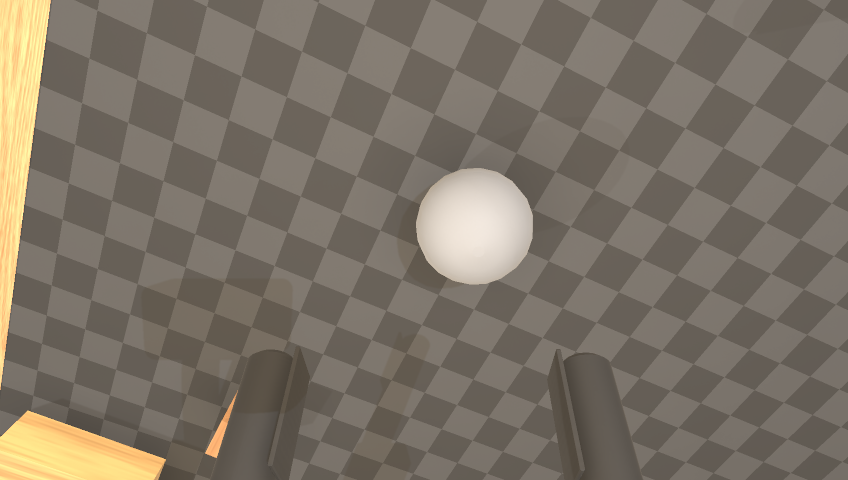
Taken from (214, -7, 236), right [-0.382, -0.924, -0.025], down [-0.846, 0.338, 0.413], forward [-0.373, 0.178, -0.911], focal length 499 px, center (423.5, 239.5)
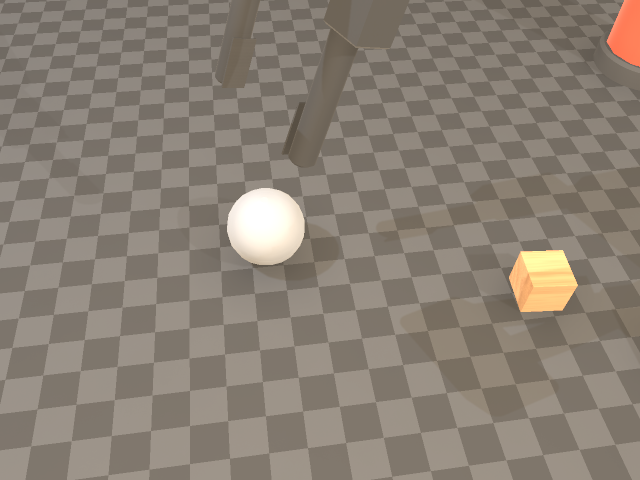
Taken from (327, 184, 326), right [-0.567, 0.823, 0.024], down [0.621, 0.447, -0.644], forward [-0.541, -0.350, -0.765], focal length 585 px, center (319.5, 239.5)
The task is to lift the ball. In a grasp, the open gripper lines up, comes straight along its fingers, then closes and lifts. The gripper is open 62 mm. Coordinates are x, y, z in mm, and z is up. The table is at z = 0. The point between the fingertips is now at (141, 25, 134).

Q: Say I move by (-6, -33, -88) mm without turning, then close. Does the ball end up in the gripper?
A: No

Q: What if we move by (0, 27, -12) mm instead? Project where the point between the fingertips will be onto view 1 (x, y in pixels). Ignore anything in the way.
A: (341, 363)
